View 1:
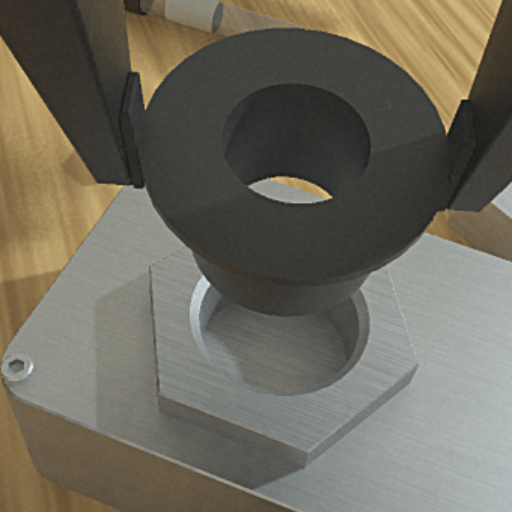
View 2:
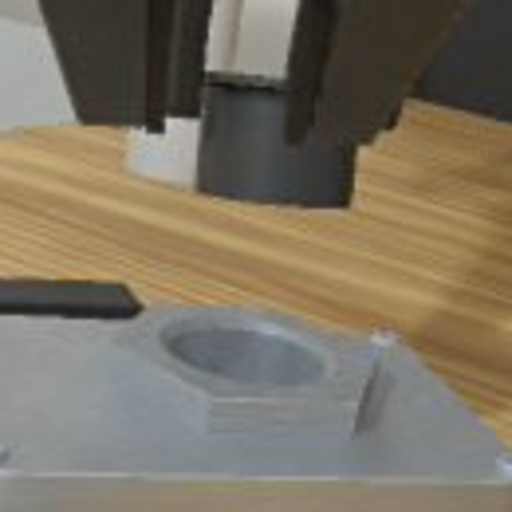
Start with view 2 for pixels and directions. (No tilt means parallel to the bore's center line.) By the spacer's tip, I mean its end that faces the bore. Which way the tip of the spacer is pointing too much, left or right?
It points too much to the right.
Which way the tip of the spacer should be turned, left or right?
It should be turned to the left.
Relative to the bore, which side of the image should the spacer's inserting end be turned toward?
Left
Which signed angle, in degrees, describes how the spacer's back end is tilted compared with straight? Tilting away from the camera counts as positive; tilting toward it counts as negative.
+8.8°
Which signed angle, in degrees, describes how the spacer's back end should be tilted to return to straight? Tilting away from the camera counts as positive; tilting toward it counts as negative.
-8.8°
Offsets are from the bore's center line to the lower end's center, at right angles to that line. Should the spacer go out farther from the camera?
No
